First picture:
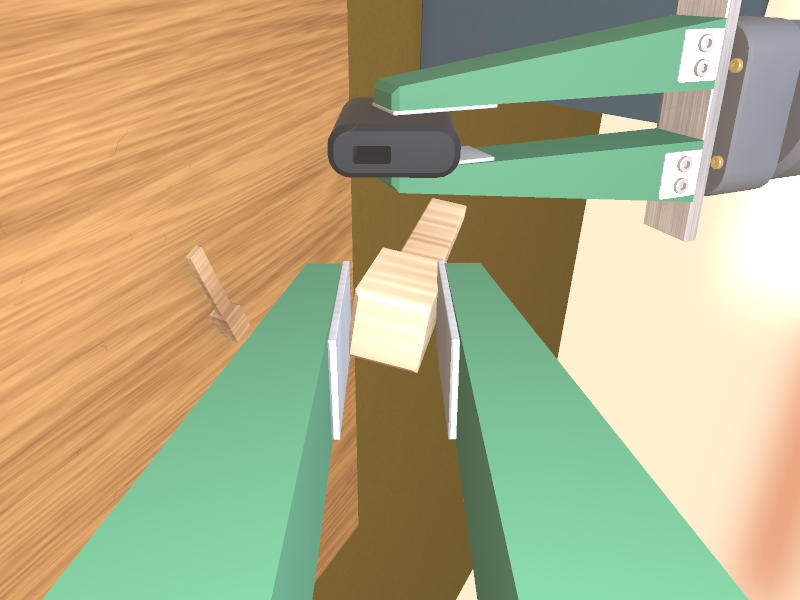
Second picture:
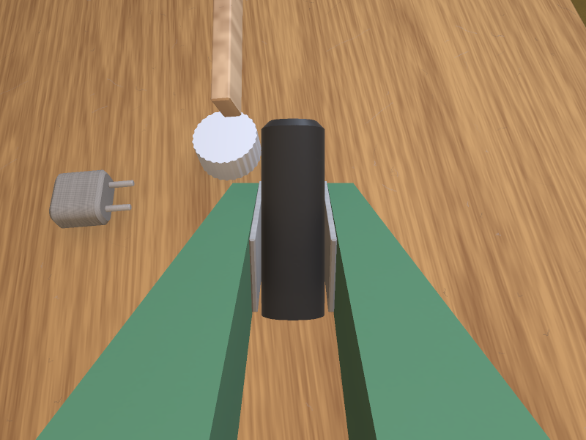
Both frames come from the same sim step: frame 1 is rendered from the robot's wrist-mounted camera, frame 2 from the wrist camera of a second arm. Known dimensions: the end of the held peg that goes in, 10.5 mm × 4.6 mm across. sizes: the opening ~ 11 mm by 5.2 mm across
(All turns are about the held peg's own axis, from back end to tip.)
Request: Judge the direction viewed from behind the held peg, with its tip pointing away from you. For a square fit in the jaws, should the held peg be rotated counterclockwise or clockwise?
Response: counterclockwise
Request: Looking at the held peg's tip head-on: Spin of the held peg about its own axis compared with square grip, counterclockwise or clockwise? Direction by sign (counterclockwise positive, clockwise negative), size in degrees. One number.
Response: 9
